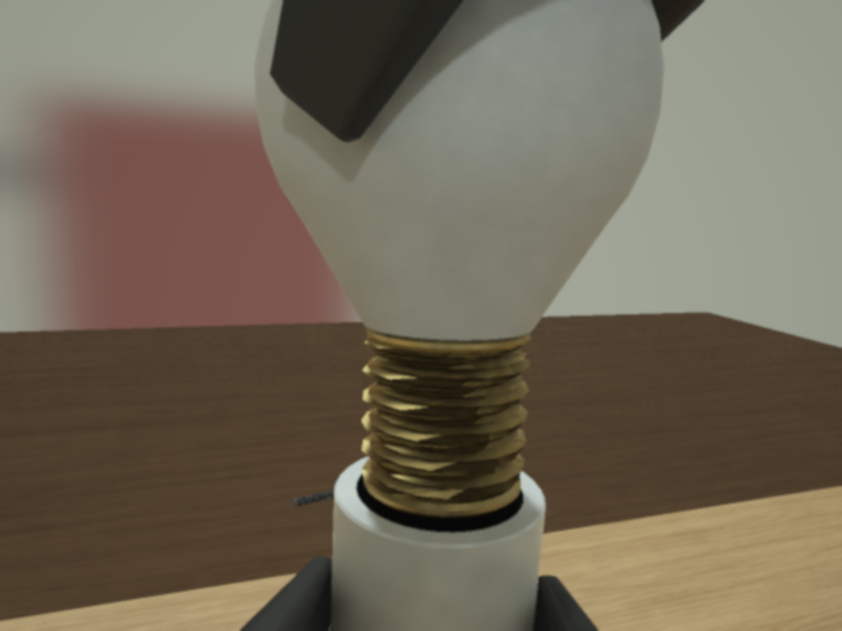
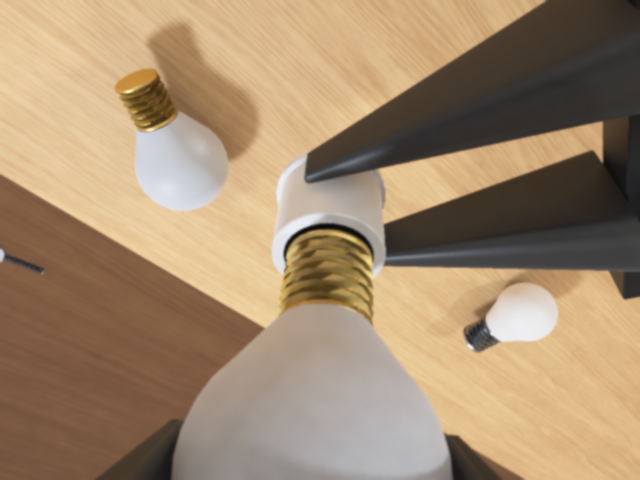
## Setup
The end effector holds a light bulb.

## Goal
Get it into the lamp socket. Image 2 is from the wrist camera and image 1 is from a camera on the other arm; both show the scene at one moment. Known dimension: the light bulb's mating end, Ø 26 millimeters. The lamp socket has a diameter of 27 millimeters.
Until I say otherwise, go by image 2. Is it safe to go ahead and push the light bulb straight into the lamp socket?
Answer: Not yet. Tilt the light bulb's rear end 2 deg towards the camera, pivoting on its leading end. Then guide it straight in.
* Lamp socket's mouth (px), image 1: (439, 487)
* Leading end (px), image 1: (442, 483)
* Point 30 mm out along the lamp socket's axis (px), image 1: (451, 305)
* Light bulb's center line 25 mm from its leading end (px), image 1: (447, 330)
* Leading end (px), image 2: (329, 258)
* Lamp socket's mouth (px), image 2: (328, 256)
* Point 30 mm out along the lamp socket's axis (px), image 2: (324, 342)
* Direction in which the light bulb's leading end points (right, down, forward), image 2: [0.07, -0.72, 0.69]
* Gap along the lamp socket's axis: 1.0 mm
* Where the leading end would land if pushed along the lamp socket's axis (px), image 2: (329, 255)
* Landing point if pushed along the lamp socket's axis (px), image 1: (441, 489)
